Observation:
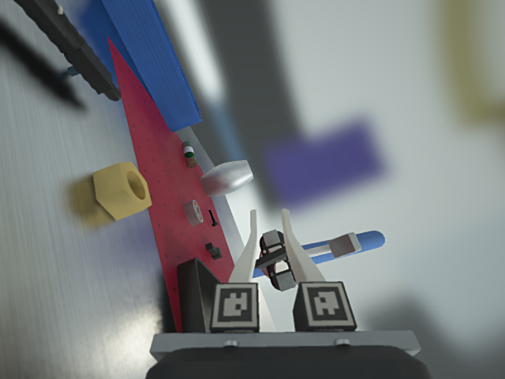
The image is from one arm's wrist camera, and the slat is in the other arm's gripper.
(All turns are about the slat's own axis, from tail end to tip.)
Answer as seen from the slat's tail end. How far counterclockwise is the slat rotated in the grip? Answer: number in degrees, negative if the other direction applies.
-7
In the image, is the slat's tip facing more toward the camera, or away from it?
toward
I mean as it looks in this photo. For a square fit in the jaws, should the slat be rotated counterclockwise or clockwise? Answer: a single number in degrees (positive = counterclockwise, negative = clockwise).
-7
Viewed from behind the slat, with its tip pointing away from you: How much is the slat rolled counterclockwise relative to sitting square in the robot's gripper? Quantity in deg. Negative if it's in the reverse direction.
-7
